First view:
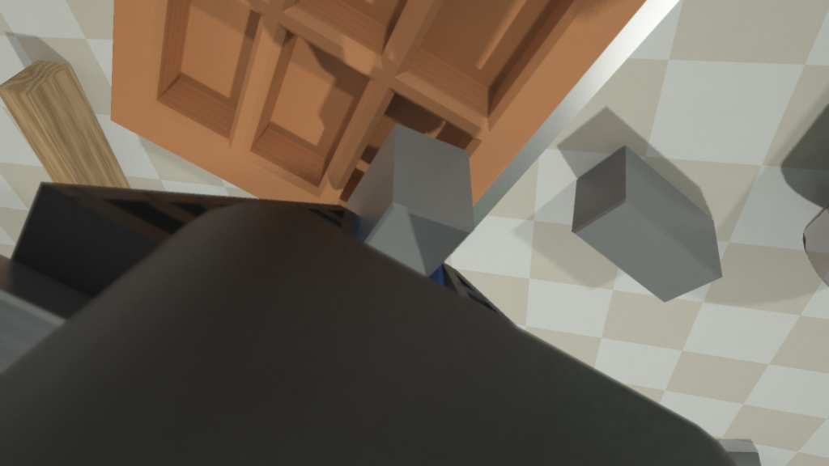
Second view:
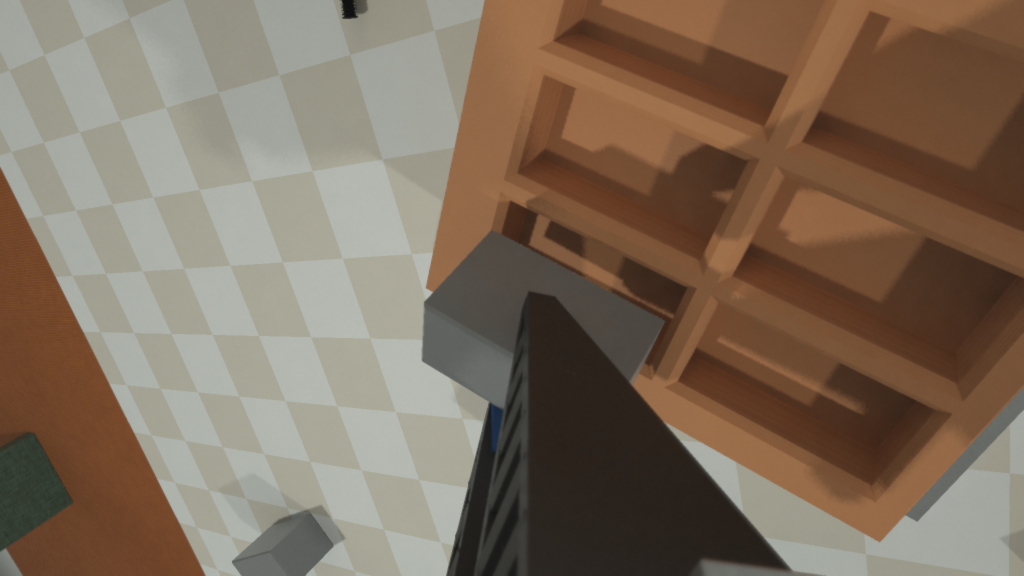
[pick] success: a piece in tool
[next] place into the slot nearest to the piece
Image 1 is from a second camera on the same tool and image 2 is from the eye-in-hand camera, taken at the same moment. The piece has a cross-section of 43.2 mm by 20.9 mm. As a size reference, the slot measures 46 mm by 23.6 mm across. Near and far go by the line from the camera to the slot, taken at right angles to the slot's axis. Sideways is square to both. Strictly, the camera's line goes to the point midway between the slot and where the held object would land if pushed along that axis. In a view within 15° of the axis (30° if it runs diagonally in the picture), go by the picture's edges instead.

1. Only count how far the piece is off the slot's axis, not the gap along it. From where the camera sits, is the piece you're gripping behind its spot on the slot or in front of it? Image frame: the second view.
Behind
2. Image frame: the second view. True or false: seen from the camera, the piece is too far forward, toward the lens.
False
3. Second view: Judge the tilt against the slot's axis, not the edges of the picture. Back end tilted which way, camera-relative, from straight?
Away from the camera.
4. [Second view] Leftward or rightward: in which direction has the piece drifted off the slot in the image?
Rightward
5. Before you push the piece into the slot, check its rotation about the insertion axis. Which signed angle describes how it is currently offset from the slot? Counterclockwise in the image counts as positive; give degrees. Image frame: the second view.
-2°
